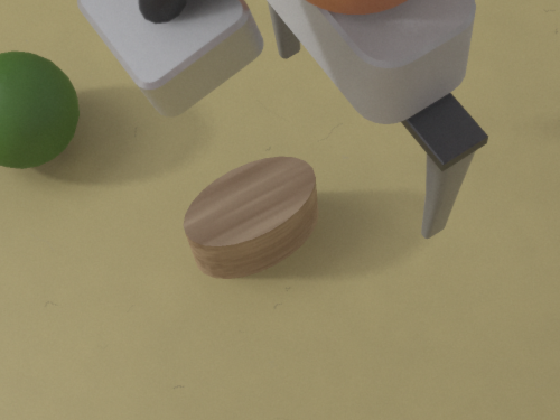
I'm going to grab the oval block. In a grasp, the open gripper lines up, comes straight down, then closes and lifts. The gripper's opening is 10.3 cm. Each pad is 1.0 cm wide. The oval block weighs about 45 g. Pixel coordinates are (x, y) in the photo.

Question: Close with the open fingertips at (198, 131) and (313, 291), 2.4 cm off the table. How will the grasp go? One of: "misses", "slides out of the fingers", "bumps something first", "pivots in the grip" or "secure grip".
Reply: secure grip
